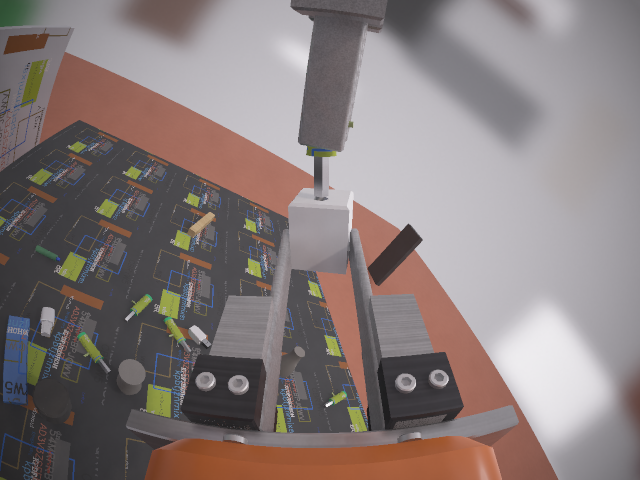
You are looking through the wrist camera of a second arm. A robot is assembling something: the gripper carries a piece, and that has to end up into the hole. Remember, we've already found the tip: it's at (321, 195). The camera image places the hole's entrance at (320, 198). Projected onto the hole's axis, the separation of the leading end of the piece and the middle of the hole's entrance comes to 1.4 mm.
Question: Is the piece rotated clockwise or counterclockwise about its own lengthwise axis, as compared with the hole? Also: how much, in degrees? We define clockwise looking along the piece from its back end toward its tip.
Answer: Can't tell exactly from this view: somewhere between 21.0° clockwise and 12.0° counterclockwise. I'd look again from closer, or from another side.

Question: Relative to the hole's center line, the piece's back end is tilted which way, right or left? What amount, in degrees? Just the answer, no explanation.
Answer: Right, 0.1°

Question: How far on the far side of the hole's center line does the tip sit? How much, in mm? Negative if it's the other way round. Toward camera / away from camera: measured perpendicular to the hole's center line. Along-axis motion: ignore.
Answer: 0.0
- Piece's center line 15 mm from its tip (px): (321, 161)
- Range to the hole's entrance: 12.5 cm
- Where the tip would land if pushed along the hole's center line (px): (321, 198)
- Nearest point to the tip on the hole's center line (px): (320, 195)
